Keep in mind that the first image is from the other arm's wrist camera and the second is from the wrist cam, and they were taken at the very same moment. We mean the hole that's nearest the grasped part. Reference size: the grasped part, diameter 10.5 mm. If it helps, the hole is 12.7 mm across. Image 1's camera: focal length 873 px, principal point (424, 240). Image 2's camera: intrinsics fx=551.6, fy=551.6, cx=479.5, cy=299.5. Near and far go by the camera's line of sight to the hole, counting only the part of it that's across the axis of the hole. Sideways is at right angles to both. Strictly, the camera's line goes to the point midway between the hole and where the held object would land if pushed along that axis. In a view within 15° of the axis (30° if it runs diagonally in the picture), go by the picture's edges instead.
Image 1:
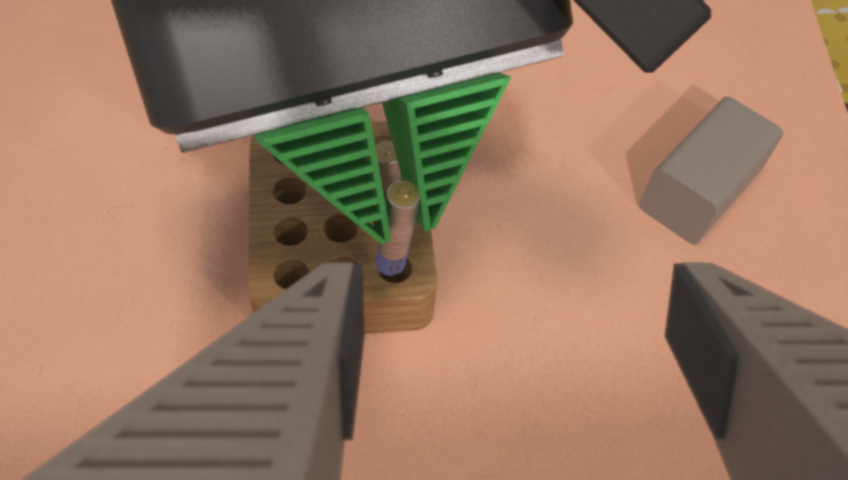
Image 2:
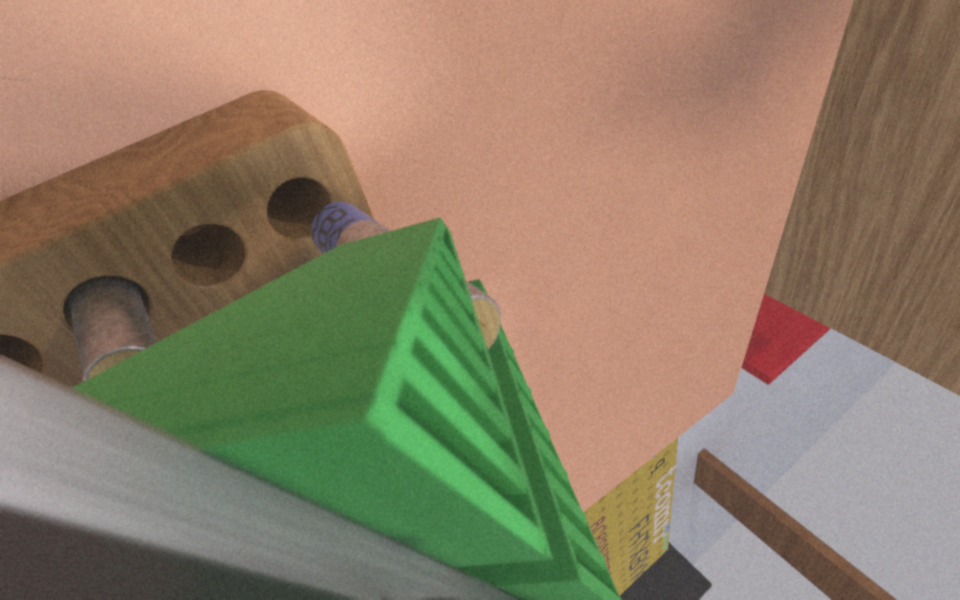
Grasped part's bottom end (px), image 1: (390, 262)
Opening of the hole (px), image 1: (394, 267)
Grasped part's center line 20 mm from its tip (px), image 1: (395, 233)
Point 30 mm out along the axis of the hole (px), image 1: (395, 221)
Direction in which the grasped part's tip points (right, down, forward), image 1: [-0.13, 0.51, 0.85]
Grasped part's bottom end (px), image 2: (337, 228)
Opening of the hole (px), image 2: (300, 209)
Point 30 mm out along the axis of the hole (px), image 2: (368, 280)
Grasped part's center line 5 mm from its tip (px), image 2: (348, 236)
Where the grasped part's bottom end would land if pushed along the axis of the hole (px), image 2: (319, 210)
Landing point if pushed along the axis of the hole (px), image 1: (389, 275)
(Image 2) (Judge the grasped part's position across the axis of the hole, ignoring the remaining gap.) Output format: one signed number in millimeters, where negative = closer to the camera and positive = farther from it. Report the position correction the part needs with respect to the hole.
-2.8
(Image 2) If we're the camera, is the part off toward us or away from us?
away from us
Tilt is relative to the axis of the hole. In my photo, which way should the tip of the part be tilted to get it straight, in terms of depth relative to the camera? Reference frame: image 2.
Toward the camera
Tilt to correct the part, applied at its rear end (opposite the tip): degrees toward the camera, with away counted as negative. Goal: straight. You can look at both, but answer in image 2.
-4°
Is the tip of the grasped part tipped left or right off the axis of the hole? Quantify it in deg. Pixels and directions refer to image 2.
4° left
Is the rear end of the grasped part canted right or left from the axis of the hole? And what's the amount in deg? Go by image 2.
4° right
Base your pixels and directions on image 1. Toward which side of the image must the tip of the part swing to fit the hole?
Right
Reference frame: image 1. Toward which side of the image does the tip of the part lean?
Left
